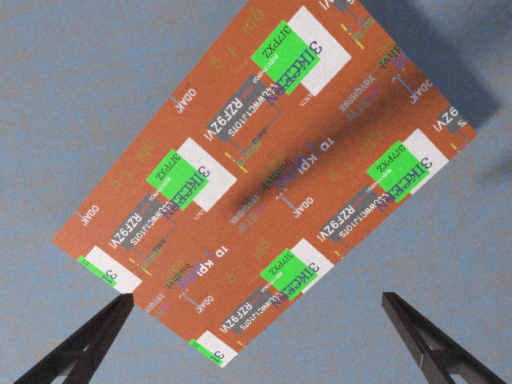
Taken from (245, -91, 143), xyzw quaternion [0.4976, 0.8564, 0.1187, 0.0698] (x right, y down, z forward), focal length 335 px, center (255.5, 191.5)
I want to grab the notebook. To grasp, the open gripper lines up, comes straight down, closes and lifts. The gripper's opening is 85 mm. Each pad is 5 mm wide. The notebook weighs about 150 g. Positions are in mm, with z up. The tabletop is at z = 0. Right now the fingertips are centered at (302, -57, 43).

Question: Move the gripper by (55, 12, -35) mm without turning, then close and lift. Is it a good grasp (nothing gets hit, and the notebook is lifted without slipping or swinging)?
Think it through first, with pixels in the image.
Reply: Open fingertips: (136, 353) and (310, 353)
Their height above the table: 7 mm
Way in: clear.
The fingers overlap it by 6 mm from their tips.
They meet a corner or a slope.
That's too steep for friction to hold.
Answer: No
